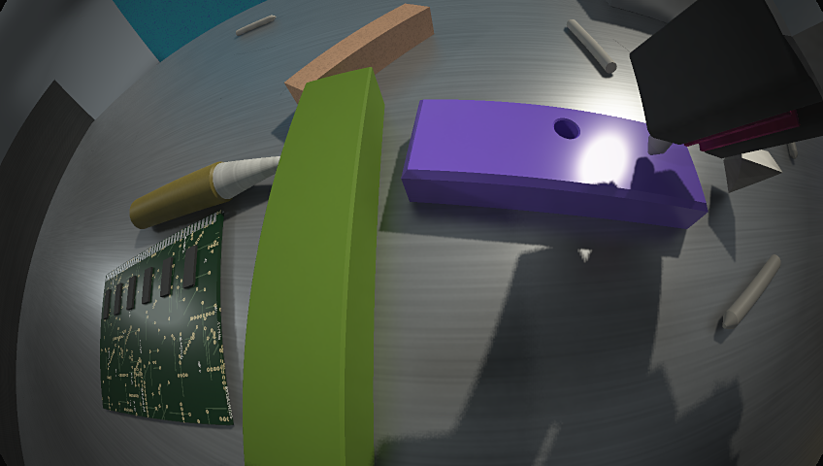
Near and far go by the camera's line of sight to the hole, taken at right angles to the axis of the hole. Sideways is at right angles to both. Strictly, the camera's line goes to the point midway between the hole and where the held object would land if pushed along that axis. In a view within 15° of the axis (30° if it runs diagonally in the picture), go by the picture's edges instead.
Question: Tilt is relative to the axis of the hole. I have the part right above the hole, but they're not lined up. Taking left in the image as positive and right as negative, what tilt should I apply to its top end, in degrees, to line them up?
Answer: 7°

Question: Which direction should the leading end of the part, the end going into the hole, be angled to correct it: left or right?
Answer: right

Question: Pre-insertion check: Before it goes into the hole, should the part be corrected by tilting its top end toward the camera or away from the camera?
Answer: Its top end should be tilted 9° toward the camera.

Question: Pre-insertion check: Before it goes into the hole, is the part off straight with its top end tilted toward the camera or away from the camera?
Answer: Its top end is tilted 9° away from the camera.

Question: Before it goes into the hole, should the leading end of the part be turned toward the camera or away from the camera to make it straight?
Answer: away

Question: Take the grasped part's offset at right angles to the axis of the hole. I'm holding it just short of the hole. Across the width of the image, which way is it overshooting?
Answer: To the right.

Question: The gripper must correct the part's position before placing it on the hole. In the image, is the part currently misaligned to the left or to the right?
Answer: To the right
